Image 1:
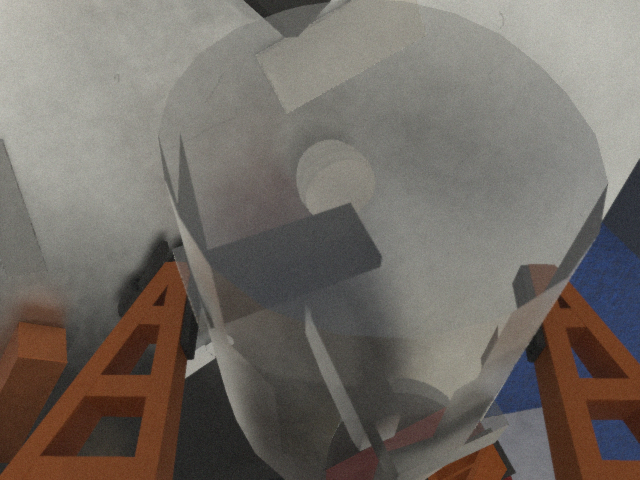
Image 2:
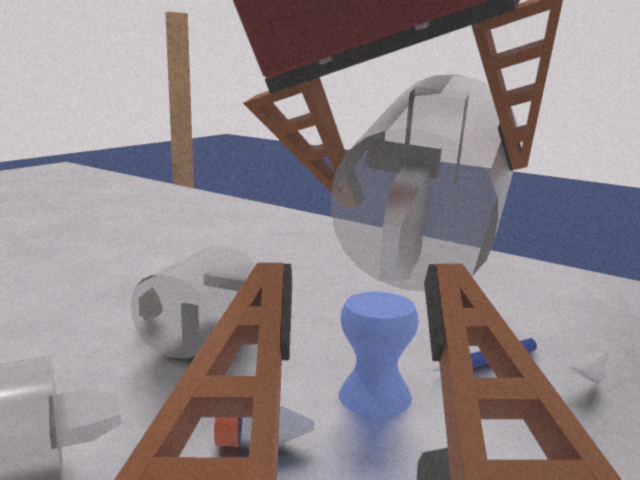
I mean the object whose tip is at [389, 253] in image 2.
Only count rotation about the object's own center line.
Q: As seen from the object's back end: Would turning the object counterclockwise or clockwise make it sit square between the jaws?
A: clockwise
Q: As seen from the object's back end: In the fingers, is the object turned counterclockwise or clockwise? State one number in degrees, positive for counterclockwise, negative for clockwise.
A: +24
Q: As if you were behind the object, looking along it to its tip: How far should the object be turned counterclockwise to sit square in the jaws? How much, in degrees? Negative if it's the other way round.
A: -24
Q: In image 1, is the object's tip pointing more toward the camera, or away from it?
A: away
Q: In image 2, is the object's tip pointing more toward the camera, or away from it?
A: toward
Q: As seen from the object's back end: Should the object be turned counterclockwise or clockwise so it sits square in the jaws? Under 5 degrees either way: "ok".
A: clockwise
